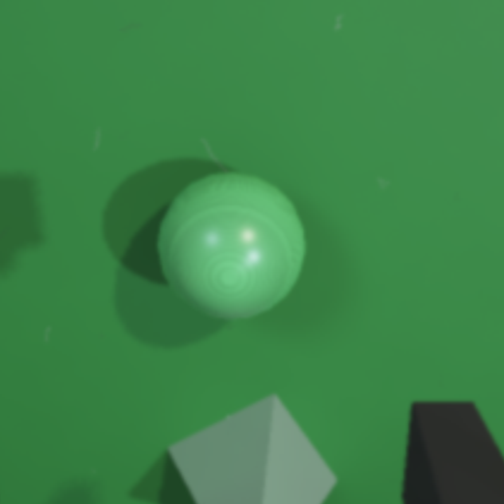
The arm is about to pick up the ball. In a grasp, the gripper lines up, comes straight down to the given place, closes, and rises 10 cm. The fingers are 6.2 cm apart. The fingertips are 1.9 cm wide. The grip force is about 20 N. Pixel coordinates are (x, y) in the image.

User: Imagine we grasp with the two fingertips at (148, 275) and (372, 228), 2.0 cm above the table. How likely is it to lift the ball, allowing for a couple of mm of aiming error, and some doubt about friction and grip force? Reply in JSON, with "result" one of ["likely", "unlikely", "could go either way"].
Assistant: {"result": "likely"}
